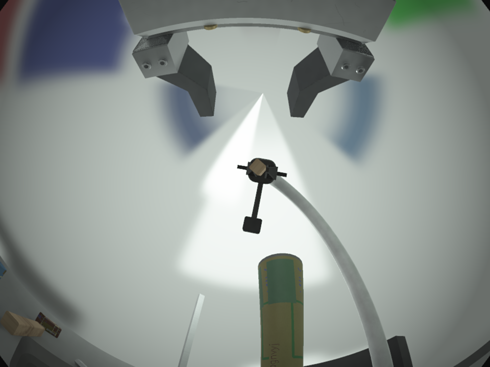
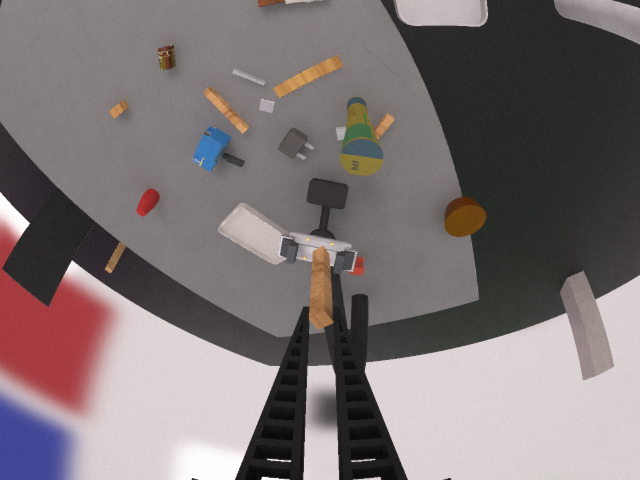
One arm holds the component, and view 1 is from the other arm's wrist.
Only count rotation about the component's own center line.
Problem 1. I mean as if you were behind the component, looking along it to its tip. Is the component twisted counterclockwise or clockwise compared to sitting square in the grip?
Counterclockwise

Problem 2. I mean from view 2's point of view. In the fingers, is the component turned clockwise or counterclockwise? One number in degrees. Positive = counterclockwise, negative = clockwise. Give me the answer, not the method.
32
